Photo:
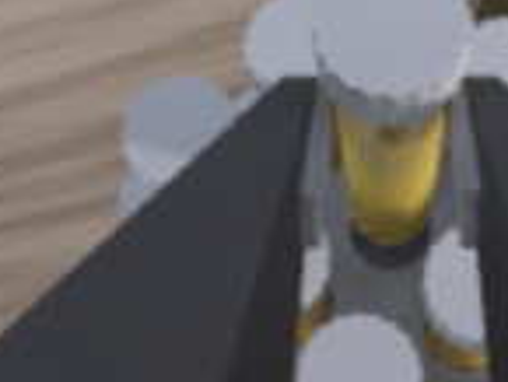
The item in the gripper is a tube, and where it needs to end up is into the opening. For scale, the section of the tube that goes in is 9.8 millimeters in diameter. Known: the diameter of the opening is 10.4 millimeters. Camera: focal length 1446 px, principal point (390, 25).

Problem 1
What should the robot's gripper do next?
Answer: It's lined up and straight, so push it straight in.

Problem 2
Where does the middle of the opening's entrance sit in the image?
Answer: (390, 228)

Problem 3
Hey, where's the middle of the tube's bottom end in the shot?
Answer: (390, 204)

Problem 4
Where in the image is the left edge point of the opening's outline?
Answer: (349, 228)

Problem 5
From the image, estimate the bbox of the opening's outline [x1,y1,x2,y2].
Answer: [349, 188, 431, 269]

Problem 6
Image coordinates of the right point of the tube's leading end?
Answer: (427, 204)

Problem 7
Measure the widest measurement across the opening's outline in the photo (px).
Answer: 82 px

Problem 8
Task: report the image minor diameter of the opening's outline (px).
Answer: 81 px

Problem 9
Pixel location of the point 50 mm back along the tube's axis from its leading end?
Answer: (390, 79)

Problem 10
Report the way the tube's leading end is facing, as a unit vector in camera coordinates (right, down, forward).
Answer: [0.00, 0.33, 0.94]

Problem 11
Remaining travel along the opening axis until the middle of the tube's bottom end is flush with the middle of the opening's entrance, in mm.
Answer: Hard to tell when looking along the axis: probably 4 to 23 mm. A look from the side would help.

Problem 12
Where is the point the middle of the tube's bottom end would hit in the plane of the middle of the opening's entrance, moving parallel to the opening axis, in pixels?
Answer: (390, 226)

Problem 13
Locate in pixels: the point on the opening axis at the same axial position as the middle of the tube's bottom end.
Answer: (390, 206)
